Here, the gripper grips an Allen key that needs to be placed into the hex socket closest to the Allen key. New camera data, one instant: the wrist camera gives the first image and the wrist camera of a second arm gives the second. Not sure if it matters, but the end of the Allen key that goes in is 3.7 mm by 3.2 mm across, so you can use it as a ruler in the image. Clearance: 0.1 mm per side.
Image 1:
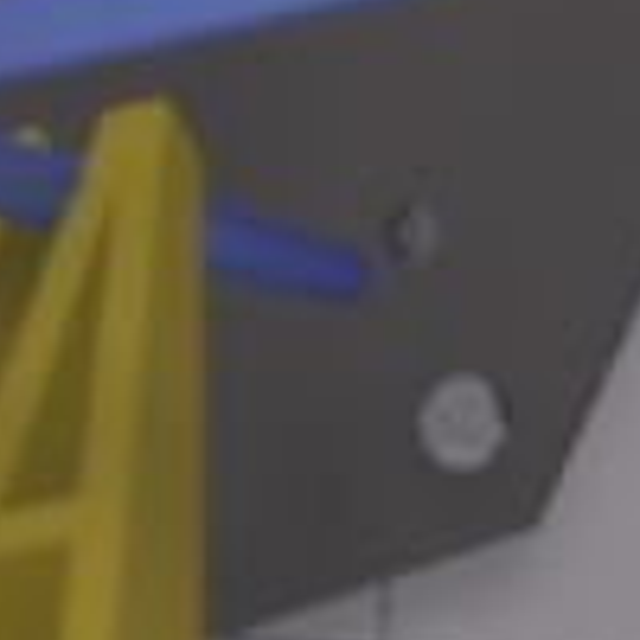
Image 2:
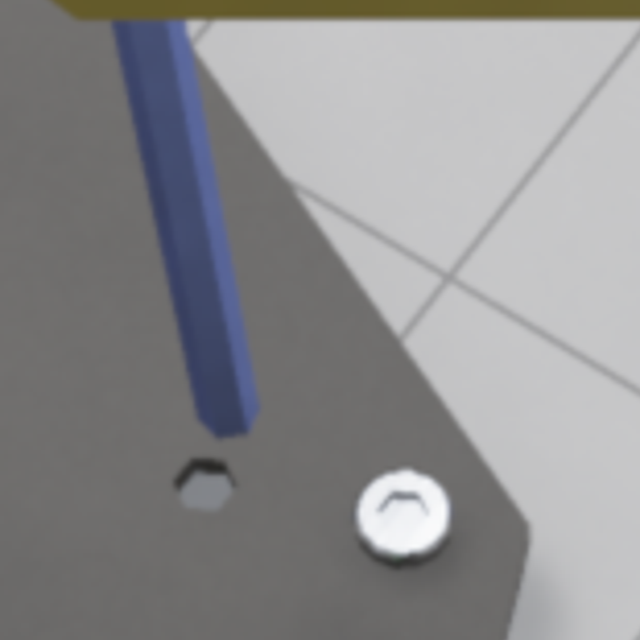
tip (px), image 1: (348, 277)
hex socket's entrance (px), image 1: (412, 232)
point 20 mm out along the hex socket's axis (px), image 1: (302, 231)
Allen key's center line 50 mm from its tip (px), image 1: (48, 190)
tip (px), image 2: (229, 416)
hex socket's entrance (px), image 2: (204, 483)
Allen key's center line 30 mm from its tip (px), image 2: (165, 104)
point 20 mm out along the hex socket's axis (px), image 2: (178, 329)
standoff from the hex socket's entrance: 11.9 mm
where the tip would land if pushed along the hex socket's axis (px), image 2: (242, 504)
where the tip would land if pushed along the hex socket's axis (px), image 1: (411, 275)
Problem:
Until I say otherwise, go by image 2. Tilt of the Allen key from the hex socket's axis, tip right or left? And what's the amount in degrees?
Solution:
right, 2 degrees
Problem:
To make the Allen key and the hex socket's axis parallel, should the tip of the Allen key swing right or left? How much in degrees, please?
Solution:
left, 2 degrees
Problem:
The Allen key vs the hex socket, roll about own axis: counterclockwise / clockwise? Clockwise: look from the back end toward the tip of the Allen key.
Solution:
counterclockwise
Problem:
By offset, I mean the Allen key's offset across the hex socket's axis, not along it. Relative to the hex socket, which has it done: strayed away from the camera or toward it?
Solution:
toward
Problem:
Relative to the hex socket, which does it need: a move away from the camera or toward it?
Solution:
away
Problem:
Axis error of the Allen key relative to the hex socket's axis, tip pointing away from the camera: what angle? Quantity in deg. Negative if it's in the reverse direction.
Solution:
-6
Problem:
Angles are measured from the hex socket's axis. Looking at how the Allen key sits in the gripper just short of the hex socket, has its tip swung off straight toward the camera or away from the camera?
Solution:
Its tip has swung 6° toward the camera.
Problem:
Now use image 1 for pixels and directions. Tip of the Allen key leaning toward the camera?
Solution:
No
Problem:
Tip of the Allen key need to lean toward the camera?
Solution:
Yes
